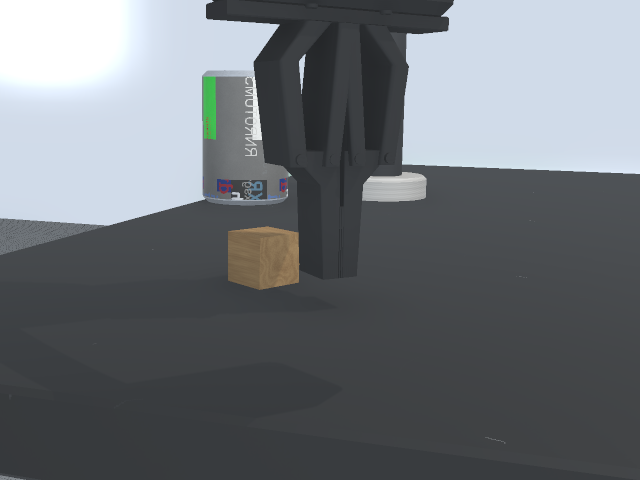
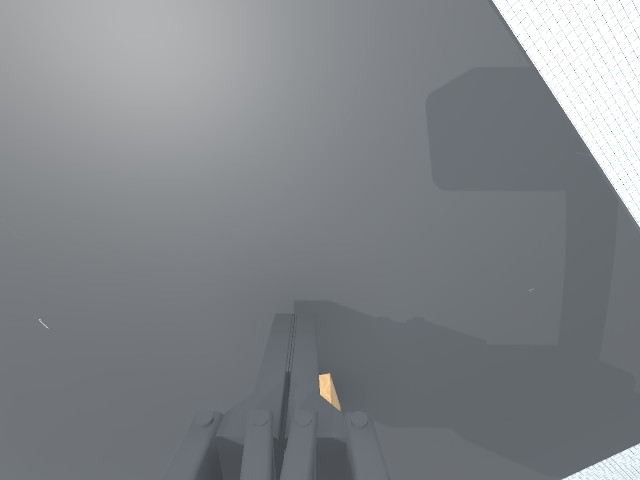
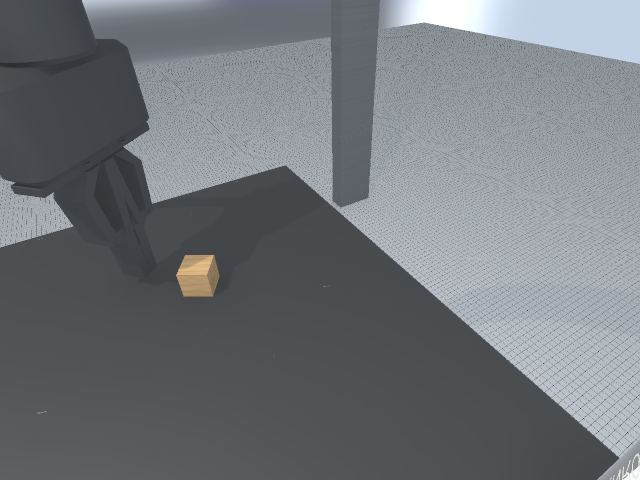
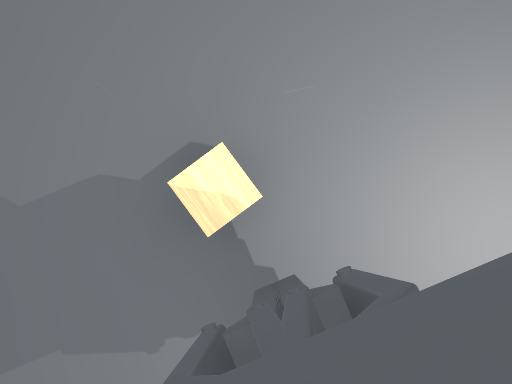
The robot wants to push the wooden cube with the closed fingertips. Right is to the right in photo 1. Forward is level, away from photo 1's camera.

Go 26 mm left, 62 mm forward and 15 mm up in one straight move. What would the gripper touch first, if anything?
The wooden cube
